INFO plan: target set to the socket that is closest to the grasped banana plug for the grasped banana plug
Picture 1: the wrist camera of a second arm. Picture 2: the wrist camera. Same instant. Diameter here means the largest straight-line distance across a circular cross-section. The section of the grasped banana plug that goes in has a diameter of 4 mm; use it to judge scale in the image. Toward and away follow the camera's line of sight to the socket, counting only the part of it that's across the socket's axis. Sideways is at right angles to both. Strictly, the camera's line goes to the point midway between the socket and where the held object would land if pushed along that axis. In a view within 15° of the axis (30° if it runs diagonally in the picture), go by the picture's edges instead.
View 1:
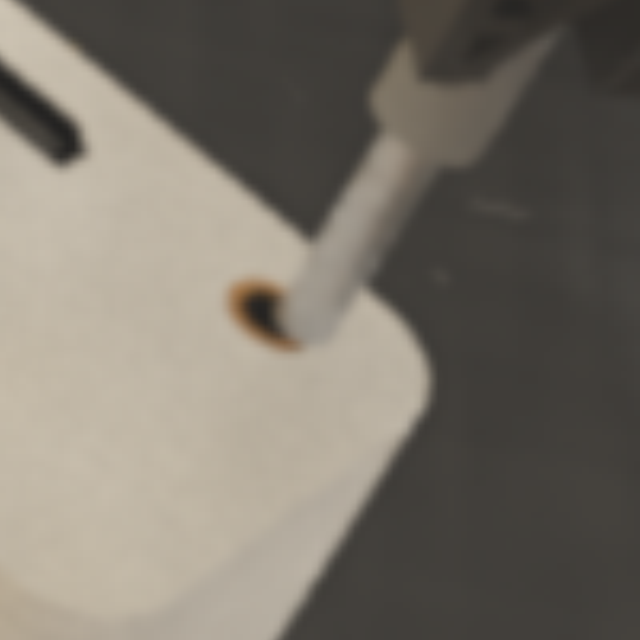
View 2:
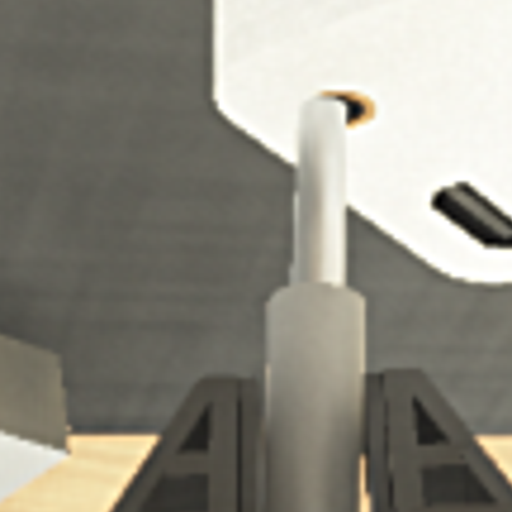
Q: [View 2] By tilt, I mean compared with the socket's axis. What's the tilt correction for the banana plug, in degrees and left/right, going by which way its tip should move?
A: 2° left
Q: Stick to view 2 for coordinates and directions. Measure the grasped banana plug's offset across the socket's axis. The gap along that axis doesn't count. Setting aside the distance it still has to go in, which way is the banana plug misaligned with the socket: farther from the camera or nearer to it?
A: Nearer
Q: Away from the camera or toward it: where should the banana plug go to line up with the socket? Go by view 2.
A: Away from it
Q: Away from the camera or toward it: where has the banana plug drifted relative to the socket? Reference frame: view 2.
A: Toward it
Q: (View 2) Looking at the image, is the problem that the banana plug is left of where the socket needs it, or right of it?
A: It's left of it.
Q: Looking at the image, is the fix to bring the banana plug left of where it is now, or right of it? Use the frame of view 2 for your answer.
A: The fix is to bring it right.
